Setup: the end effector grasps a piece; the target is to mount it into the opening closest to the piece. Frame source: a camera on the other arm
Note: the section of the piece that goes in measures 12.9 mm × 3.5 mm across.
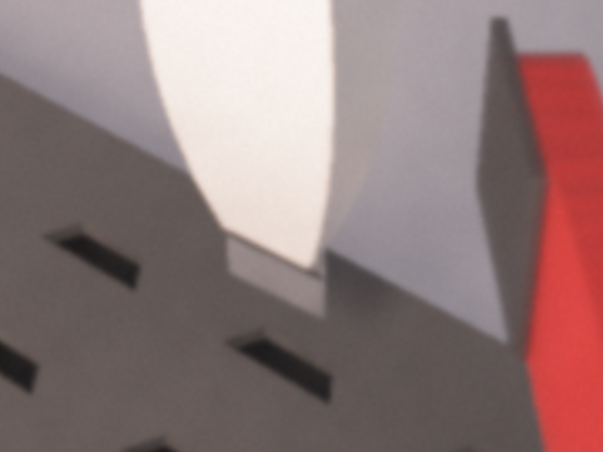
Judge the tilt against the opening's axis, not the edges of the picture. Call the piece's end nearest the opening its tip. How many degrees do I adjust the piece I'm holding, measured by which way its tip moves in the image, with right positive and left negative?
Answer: -2°
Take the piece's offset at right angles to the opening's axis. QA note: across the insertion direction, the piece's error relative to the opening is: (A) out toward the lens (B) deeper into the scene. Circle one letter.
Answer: B
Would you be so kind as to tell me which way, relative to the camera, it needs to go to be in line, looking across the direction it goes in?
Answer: Toward the camera
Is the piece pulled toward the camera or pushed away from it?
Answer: pushed
